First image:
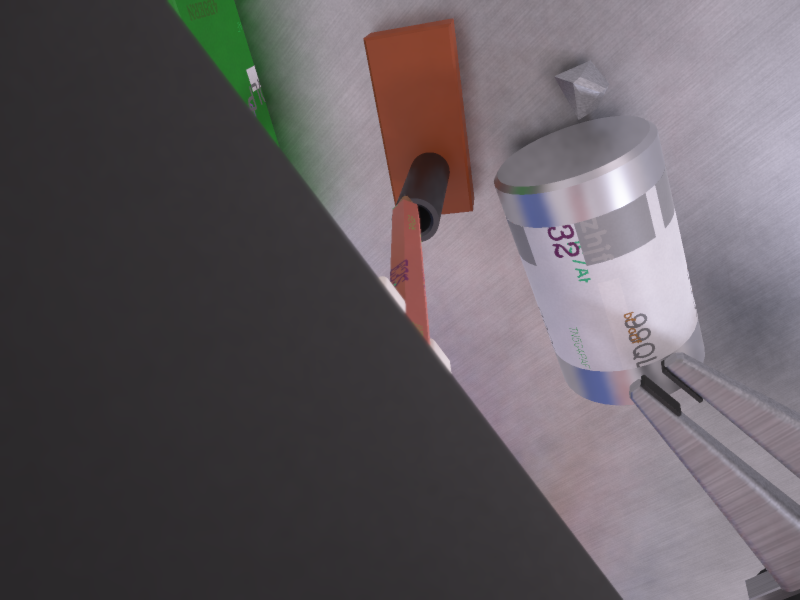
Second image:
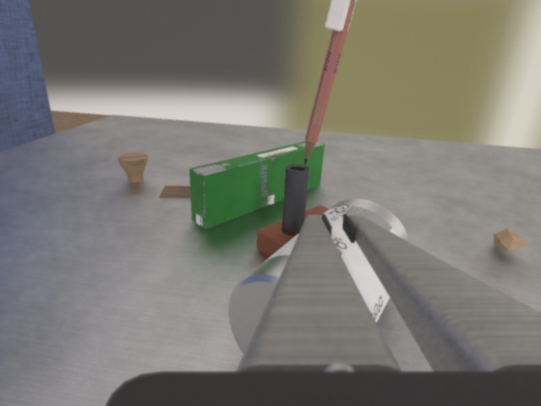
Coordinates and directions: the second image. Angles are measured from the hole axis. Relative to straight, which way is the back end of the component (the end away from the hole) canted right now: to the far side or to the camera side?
Camera side

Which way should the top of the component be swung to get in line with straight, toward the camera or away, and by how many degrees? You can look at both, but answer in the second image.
Away from the camera, 3°

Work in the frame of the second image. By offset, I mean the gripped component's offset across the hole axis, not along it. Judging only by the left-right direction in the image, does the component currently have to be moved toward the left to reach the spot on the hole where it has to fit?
Yes

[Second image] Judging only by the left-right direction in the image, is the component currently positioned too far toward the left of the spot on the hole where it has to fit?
No

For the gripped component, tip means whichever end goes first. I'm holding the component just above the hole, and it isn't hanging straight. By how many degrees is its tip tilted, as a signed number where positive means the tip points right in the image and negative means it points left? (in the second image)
-9°

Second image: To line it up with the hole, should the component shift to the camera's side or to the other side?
the camera's side

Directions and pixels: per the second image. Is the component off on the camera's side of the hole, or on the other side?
the other side

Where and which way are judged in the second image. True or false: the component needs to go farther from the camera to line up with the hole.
False
